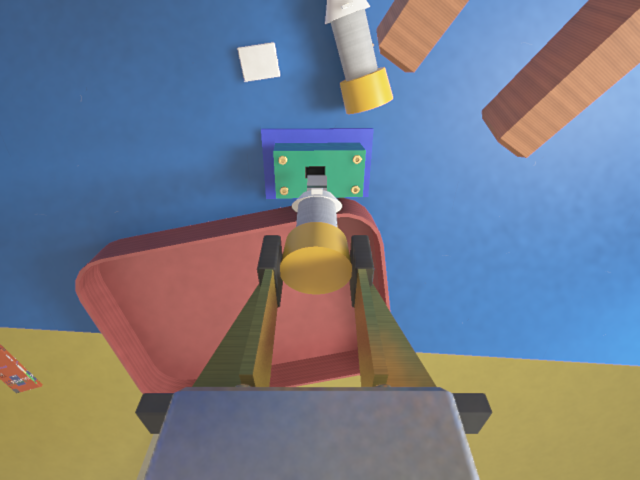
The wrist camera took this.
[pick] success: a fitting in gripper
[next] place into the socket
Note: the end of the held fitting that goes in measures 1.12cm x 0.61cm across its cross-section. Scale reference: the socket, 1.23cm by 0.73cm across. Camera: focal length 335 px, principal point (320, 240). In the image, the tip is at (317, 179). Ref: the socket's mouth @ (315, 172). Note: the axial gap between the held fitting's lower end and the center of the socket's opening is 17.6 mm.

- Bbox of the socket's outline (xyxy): [305, 166, 325, 178]
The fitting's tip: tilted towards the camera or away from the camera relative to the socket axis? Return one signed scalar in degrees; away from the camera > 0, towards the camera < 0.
-10
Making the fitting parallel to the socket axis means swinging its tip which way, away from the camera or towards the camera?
Away
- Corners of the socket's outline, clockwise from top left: (305, 166), (325, 166), (324, 177), (305, 178)
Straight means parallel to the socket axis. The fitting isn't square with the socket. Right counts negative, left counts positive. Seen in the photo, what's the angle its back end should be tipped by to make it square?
-6°
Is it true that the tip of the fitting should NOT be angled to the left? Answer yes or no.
no
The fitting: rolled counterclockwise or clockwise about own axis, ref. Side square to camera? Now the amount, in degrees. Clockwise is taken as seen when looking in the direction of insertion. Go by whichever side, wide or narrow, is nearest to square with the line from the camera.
1 deg counterclockwise
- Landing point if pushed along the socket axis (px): (315, 171)
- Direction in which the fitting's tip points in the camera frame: [0.00, -0.62, 0.78]
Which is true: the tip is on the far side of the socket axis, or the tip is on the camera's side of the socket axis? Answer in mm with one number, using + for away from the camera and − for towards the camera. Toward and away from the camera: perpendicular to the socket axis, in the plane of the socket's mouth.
-0.8
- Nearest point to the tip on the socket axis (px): (317, 181)
